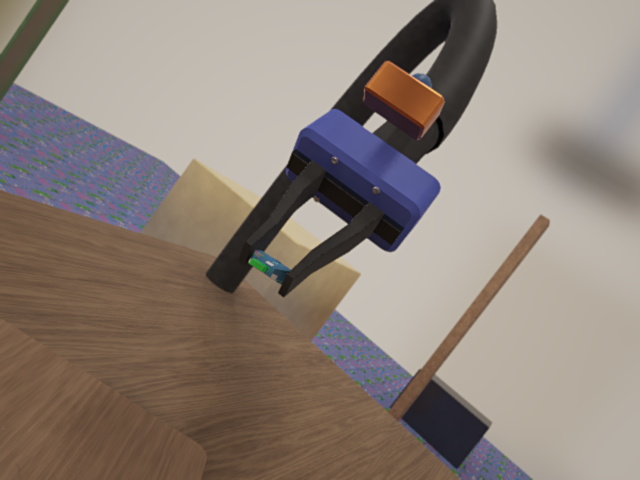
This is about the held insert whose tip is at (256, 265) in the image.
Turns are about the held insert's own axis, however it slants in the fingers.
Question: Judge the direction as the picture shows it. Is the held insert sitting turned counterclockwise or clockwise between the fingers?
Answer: counterclockwise

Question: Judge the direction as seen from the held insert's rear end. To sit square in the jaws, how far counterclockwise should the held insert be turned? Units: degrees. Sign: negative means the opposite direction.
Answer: 6
